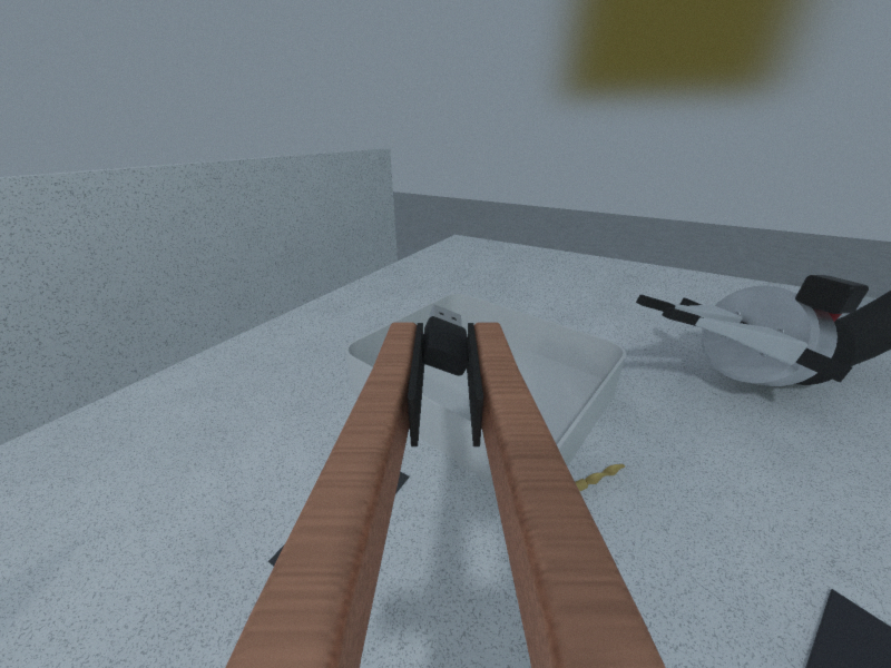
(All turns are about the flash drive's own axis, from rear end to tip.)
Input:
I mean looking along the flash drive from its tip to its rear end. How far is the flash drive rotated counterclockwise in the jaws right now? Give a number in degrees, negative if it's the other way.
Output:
24

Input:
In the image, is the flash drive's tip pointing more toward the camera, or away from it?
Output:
away

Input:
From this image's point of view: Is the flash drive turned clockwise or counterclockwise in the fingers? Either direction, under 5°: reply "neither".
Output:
clockwise
